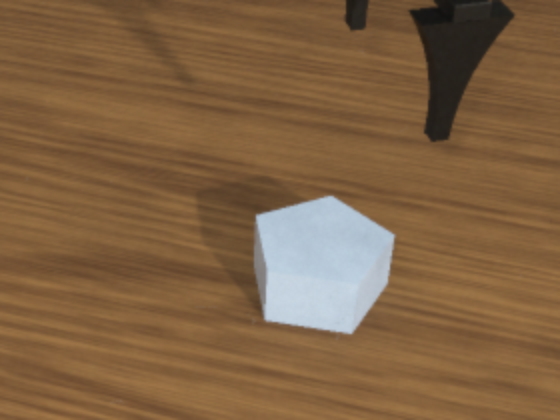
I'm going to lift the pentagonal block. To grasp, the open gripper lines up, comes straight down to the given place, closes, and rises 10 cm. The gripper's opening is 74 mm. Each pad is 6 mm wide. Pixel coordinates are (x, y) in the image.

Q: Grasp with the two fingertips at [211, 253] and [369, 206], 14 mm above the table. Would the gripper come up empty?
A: No
